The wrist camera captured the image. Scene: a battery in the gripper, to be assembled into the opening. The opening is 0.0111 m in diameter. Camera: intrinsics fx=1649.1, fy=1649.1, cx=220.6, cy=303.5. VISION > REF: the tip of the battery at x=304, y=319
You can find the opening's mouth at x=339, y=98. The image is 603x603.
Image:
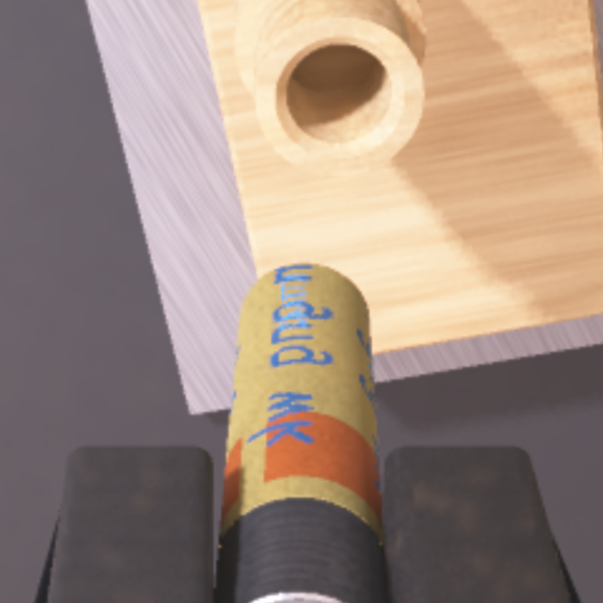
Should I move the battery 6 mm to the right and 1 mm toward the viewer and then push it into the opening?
Not yet. Swing the battery's tail end 3° to the right and 2° away from the viewer, pivoting on its tip. Then make that move, and guide it straight in.

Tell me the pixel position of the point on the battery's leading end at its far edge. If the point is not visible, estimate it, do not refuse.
x=312, y=374

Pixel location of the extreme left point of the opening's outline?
x=286, y=105

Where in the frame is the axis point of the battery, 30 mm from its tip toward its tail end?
x=301, y=532

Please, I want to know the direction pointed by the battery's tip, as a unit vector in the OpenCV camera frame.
[0.05, -0.44, 0.89]

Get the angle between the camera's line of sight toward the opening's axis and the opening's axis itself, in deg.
21°

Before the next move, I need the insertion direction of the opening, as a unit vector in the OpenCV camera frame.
[0.00, -0.47, 0.88]

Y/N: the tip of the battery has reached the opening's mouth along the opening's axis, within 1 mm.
No

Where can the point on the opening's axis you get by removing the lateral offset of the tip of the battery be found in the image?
x=374, y=299

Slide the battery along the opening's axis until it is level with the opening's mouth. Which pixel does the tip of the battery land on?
x=285, y=115

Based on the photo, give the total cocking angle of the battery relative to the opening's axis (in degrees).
3°
